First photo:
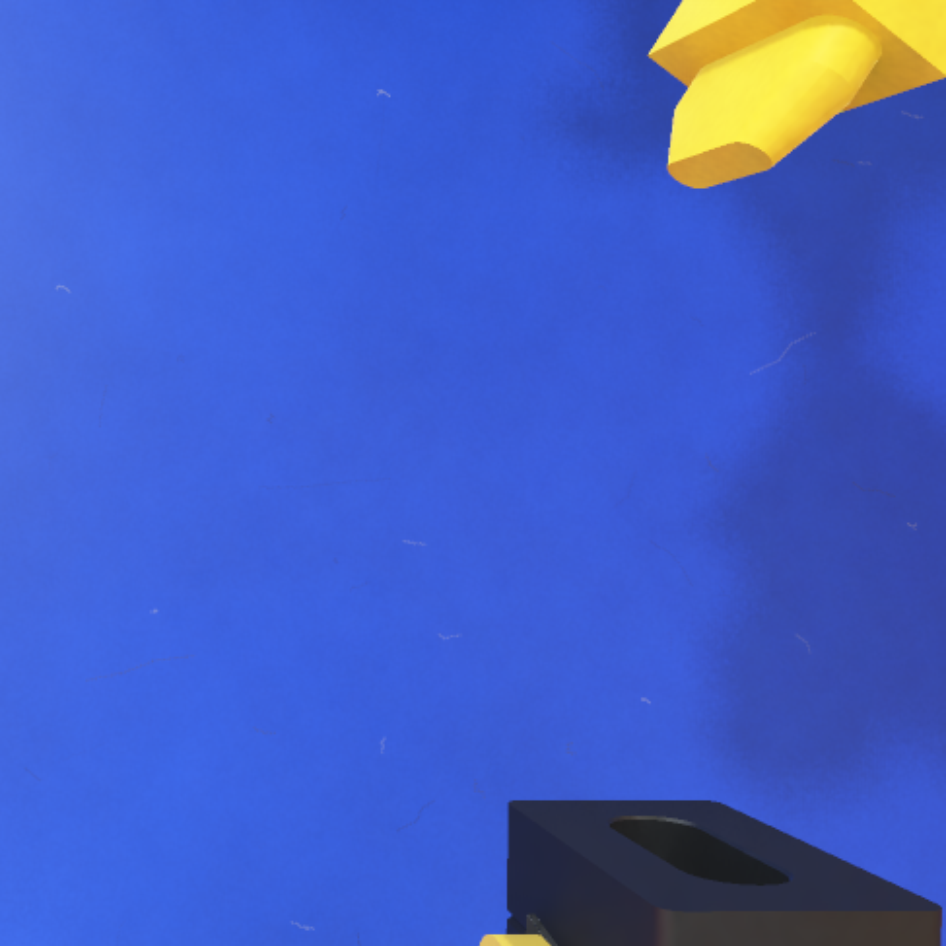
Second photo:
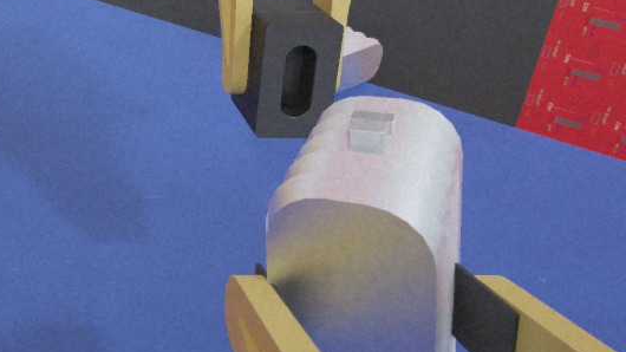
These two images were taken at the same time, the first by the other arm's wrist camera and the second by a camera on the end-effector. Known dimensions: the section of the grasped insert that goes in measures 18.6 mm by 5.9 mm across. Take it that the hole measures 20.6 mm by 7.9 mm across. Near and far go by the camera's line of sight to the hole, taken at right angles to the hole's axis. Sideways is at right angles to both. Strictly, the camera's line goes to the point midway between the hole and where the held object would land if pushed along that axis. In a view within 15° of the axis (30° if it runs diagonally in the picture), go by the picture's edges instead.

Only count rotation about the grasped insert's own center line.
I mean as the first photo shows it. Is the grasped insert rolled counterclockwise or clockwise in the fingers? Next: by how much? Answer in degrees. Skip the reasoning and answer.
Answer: 7.4° clockwise
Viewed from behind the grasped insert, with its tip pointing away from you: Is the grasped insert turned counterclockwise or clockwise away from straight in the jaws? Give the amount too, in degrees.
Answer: 7.4° counterclockwise
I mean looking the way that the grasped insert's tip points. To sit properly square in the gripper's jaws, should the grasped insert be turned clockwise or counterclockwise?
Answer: Clockwise
